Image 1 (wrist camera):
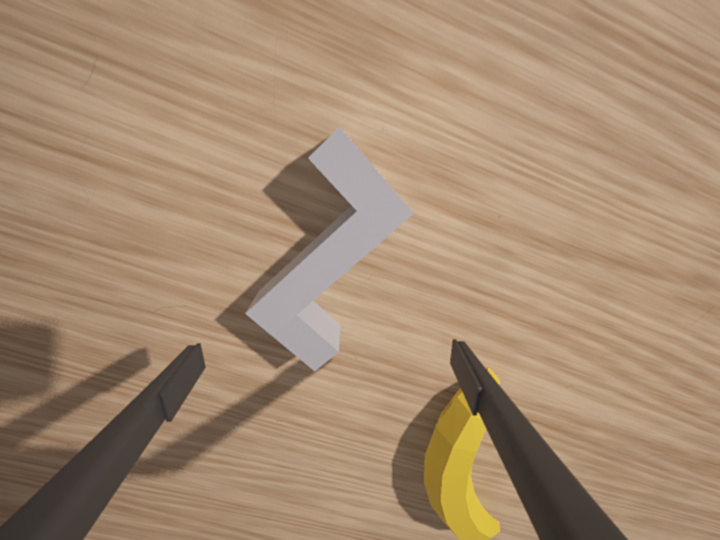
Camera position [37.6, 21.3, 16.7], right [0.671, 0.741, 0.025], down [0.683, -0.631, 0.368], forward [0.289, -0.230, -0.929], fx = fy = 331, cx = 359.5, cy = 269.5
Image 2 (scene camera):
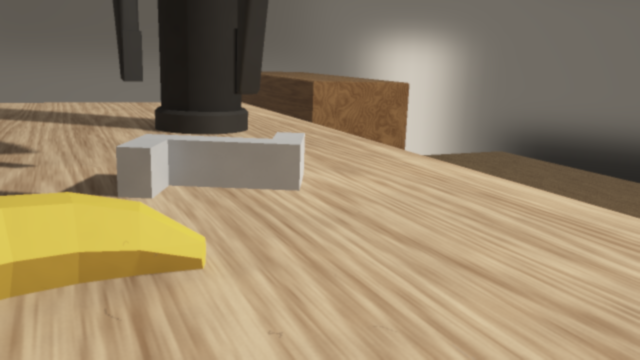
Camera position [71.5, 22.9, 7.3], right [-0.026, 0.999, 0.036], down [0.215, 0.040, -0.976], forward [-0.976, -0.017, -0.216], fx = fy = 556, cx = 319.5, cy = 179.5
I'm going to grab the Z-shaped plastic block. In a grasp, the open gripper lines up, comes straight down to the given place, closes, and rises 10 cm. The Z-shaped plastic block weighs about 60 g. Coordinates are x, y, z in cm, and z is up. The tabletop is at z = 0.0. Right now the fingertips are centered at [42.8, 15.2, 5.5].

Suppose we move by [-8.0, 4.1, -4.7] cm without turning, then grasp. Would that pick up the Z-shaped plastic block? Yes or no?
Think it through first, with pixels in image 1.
Open fingertips: [160, 122] and [388, 122]
Their height above the table: 0.8 cm
Way in: clear.
The fingers overlap it by 1.8 cm from their tips.
They only catch its edge, so the first finger pushes it aside.
Answer: No

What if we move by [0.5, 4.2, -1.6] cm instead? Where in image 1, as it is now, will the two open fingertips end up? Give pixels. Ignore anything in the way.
[292, 281] and [526, 279]

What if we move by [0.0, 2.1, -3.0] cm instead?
[258, 292] and [468, 289]

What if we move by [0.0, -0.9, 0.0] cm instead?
[190, 367] and [434, 362]

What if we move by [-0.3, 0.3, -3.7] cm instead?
[233, 301] and [431, 299]

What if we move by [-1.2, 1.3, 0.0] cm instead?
[200, 317] and [459, 313]
